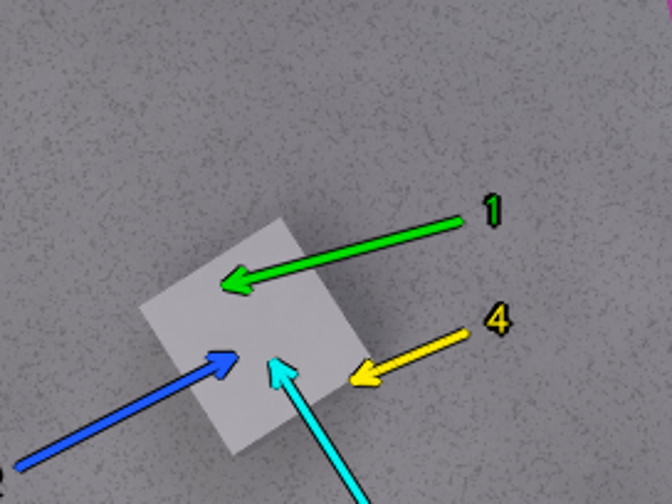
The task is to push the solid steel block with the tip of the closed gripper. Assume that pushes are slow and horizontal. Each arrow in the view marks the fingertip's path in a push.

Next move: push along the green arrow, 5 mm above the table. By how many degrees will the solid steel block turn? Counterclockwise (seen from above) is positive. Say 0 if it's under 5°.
47
